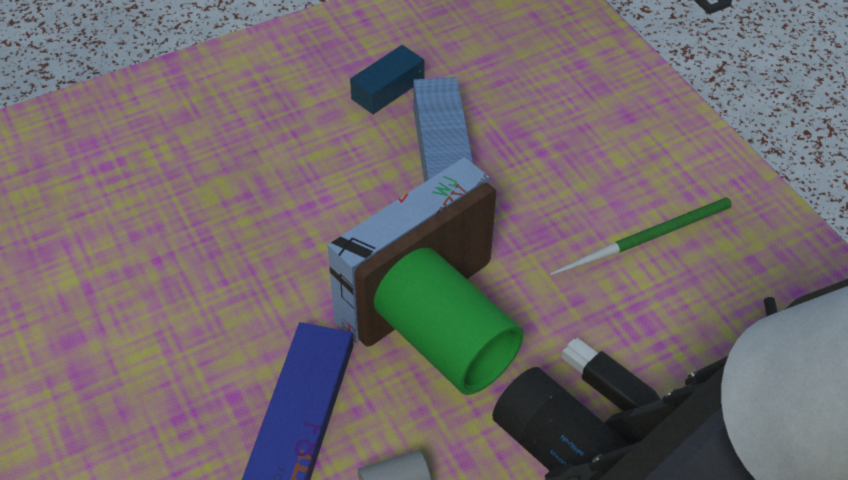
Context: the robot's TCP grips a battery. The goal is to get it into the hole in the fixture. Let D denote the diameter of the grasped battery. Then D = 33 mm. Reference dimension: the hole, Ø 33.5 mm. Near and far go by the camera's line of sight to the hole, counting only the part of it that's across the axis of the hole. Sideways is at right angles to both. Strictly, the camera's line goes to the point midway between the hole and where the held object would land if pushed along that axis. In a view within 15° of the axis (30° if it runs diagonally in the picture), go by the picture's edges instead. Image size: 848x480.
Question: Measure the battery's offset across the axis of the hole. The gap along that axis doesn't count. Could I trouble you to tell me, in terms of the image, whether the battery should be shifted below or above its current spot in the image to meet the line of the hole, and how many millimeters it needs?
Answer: Above, 3.7 mm
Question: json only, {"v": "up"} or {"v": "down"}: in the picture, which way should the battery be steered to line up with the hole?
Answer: {"v": "up"}
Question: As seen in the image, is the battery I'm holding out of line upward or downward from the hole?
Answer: downward
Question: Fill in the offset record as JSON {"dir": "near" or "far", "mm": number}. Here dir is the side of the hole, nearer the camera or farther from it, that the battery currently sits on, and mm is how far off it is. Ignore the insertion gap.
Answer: {"dir": "near", "mm": 6.0}
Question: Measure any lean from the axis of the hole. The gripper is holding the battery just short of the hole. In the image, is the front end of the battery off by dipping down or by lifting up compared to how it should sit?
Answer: down
